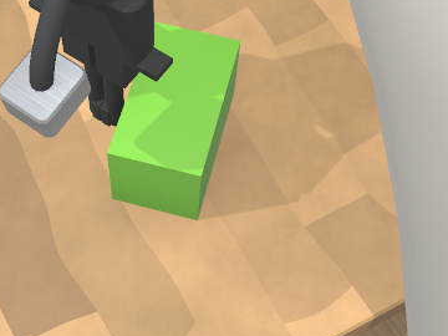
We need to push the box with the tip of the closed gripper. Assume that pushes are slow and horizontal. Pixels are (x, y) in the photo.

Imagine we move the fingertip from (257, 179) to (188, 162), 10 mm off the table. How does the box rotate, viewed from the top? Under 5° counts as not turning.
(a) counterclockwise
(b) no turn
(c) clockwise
c
